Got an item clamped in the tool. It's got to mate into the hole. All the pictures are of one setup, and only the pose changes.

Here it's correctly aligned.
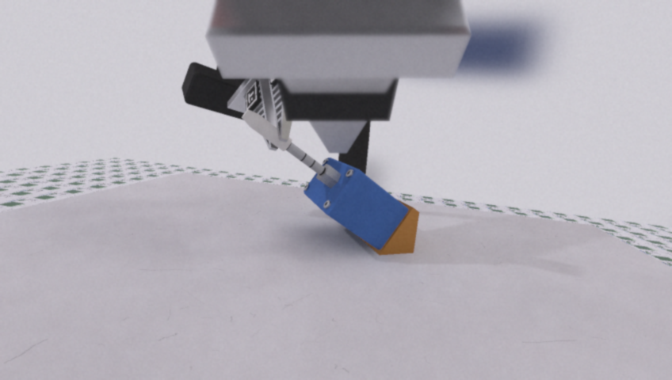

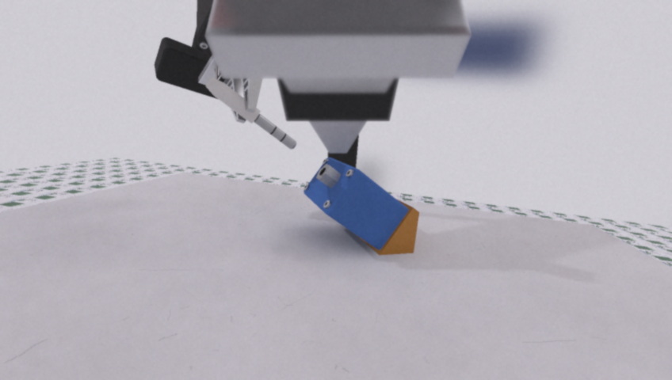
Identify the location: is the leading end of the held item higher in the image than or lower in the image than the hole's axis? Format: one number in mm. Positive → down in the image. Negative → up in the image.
-2.3
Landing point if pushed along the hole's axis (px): (324, 169)

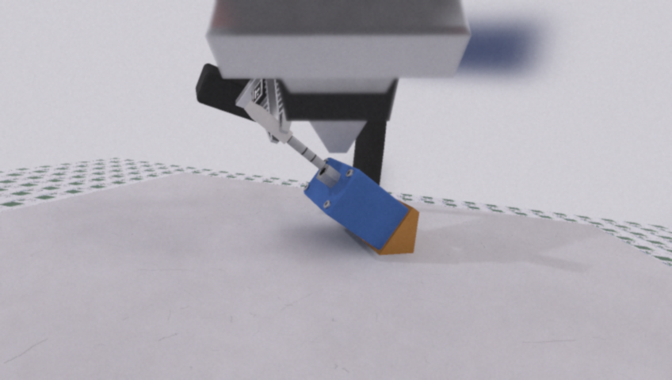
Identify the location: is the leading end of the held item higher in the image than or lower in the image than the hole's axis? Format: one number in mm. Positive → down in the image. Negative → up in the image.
-3.0
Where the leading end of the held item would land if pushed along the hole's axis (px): (325, 168)
